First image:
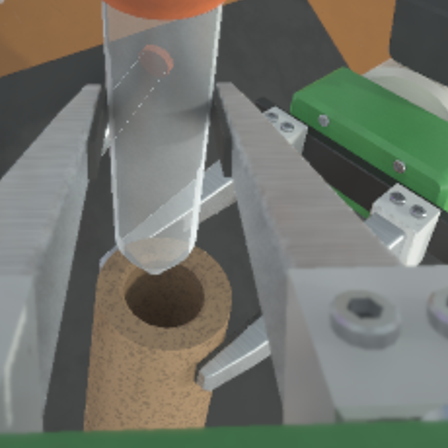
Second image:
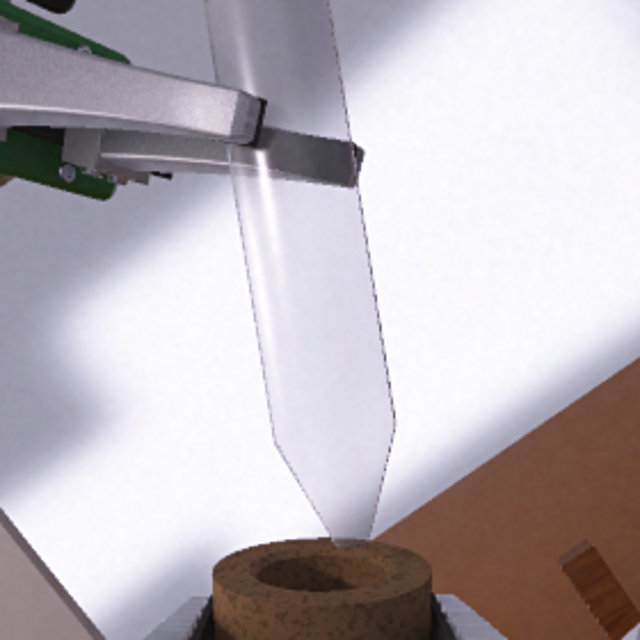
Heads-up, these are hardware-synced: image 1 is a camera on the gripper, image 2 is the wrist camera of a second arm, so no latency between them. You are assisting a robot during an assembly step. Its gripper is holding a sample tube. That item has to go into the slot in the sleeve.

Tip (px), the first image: [154, 265]
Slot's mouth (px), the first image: [164, 288]
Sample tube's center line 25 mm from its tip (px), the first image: [156, 221]
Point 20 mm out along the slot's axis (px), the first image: [172, 238]
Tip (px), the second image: [352, 545]
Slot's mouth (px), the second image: [321, 566]
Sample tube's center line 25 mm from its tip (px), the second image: [330, 407]
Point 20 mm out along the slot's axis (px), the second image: [320, 457]
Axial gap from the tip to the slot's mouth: 4.1 mm
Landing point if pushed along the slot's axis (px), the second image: [352, 567]
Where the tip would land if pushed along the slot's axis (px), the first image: [153, 275]
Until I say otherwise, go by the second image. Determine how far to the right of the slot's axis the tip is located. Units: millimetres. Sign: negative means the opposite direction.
+5.6
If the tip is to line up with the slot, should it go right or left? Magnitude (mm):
Left, 5.6 mm
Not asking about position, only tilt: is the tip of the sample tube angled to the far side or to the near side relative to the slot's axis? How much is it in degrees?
Near side, 14°
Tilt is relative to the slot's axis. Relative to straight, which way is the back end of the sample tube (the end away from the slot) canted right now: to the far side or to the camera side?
Far side
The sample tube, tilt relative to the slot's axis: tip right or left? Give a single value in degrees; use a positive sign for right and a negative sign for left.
+9
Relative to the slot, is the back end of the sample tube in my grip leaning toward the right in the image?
No
